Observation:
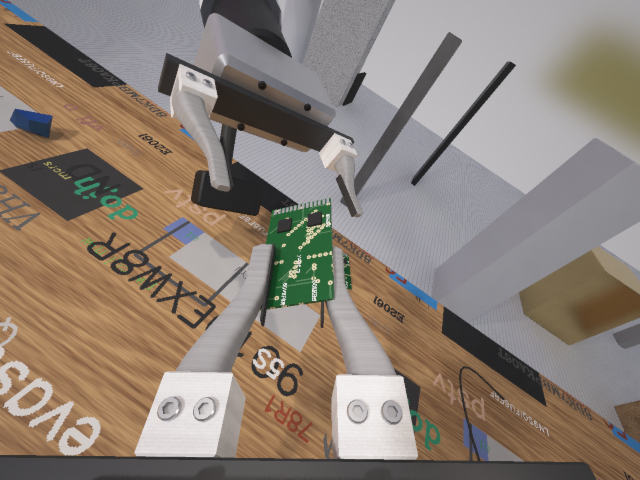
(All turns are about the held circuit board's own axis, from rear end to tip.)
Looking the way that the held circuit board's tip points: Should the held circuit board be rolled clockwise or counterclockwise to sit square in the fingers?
clockwise
